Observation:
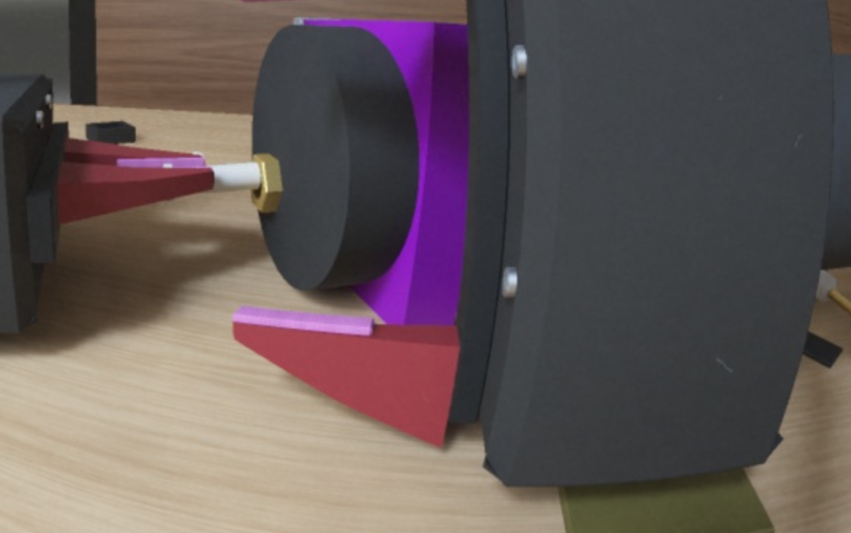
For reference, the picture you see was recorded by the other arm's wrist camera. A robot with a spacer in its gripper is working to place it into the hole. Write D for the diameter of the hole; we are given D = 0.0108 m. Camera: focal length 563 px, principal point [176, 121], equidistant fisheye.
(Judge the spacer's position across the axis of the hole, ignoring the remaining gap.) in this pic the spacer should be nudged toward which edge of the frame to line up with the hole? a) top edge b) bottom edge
b

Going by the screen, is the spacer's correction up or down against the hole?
The correction is down on the screen.
